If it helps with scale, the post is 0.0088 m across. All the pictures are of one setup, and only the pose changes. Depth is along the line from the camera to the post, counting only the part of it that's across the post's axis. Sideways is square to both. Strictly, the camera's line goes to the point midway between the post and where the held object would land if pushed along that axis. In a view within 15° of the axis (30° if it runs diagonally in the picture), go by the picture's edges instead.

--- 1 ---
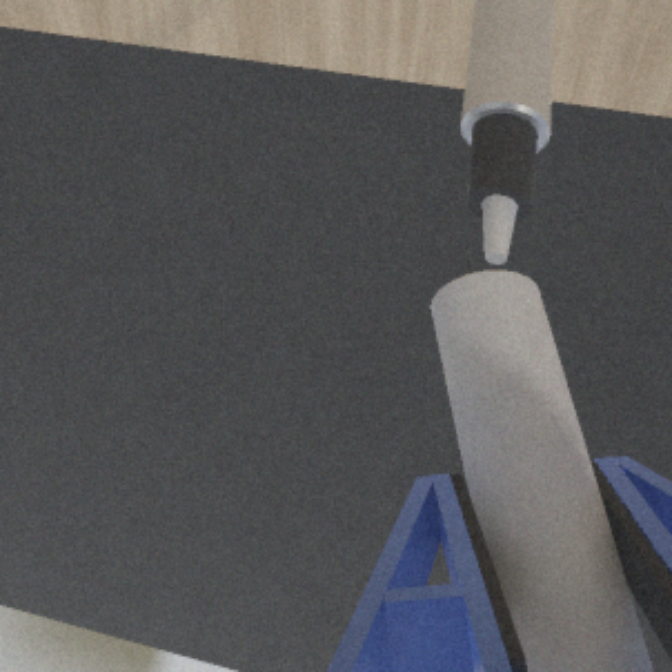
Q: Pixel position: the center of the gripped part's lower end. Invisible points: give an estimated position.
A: [484, 298]

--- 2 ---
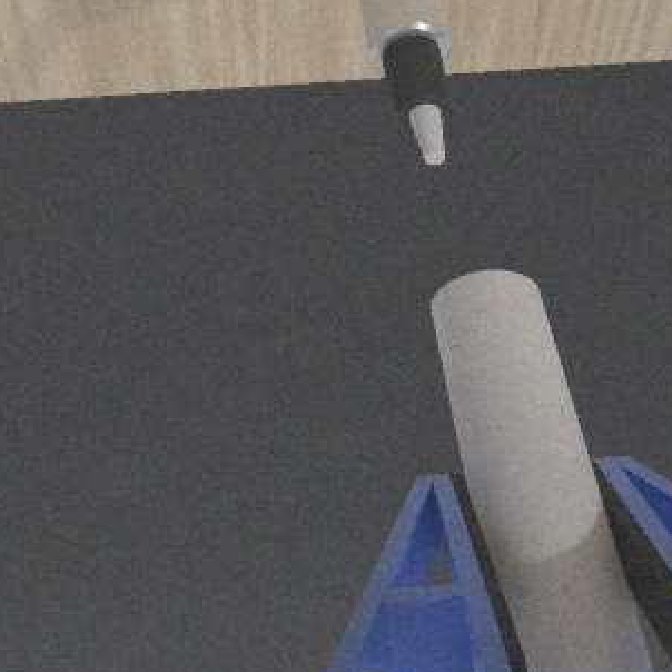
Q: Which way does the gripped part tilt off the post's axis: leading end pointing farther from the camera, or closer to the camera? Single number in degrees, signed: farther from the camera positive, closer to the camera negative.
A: -2
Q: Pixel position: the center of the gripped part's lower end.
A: [484, 298]

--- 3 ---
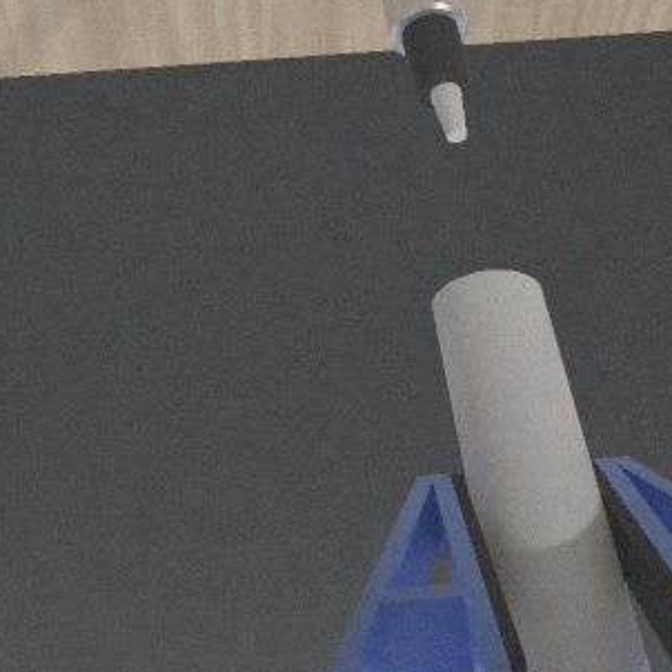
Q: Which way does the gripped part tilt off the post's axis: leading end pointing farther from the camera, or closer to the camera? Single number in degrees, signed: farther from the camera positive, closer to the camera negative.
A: -3
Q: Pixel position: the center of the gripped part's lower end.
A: [485, 296]

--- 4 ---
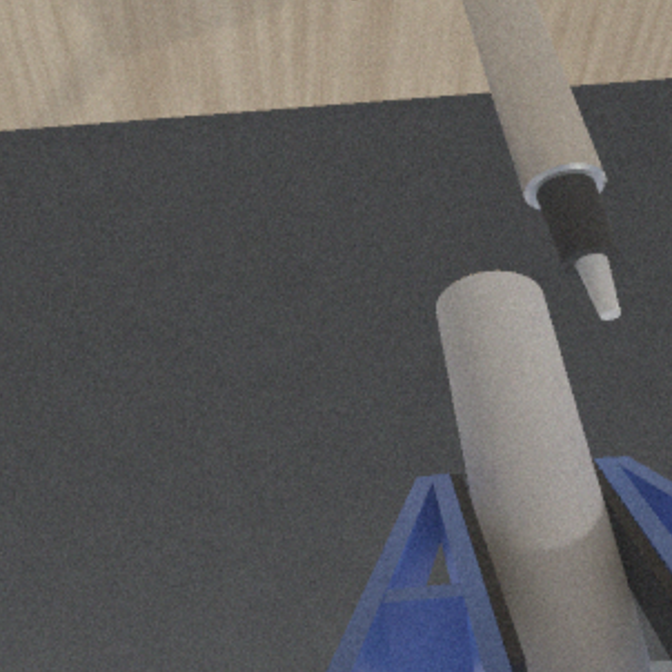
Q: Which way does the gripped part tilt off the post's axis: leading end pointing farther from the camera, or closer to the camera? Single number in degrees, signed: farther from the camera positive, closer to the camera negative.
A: 6
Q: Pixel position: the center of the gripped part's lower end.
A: [488, 302]

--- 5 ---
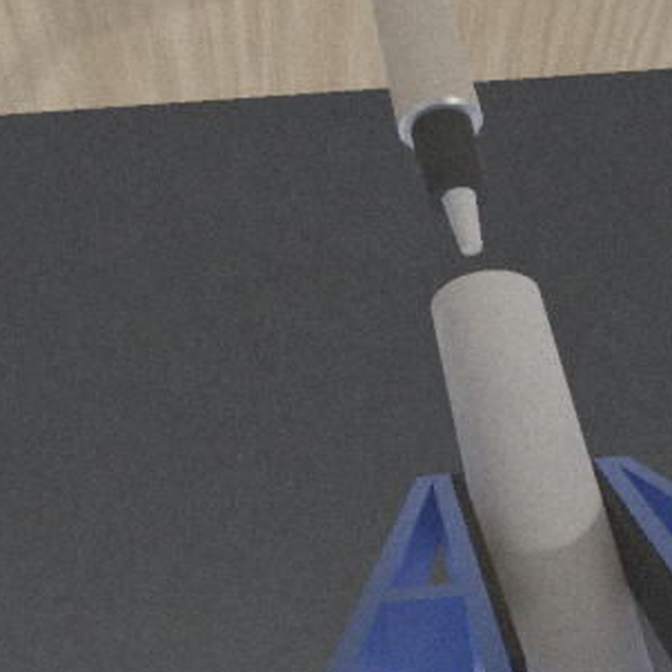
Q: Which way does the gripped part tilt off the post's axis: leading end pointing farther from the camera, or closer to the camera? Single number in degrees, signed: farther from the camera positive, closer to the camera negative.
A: 0
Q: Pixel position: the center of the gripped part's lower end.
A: [484, 298]
